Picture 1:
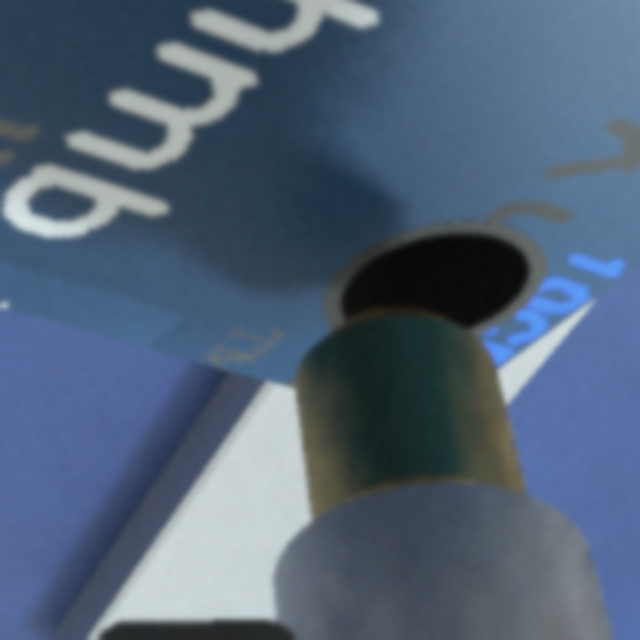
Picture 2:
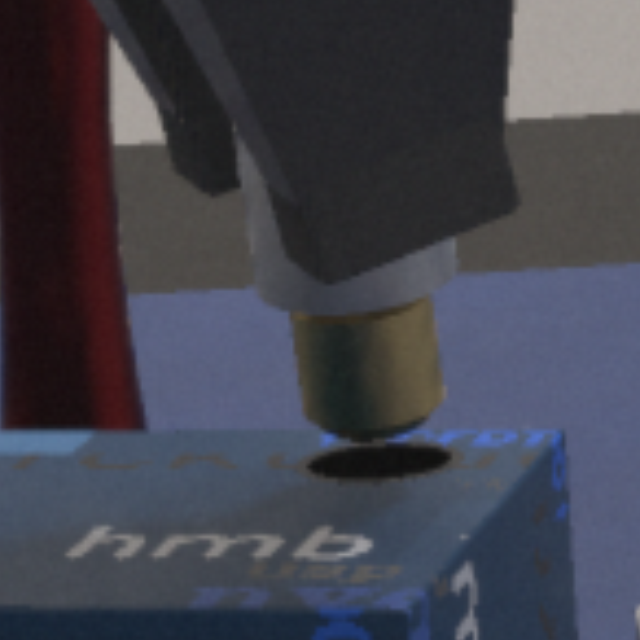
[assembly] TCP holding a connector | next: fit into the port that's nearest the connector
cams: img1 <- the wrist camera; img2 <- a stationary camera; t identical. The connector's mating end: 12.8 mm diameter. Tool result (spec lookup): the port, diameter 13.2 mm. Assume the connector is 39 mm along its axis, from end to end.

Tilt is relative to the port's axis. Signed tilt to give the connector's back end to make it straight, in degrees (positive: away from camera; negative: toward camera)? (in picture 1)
+8°
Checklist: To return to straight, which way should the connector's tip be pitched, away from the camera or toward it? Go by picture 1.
The tip should be pitched 8° toward the camera.
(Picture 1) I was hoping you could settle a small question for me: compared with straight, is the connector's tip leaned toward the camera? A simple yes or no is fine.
No
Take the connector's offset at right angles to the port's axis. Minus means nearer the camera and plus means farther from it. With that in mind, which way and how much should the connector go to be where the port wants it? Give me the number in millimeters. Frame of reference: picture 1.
+2.9 mm
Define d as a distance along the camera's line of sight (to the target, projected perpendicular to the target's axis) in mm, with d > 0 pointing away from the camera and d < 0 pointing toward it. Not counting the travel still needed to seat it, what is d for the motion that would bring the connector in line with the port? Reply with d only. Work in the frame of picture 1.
2.9
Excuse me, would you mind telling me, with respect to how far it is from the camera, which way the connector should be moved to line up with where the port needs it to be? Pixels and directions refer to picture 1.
Farther from the camera
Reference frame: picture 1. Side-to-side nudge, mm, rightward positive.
4.0 mm
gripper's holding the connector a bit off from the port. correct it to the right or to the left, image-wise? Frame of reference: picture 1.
to the right
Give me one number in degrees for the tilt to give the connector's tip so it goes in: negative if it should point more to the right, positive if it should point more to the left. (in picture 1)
+5°
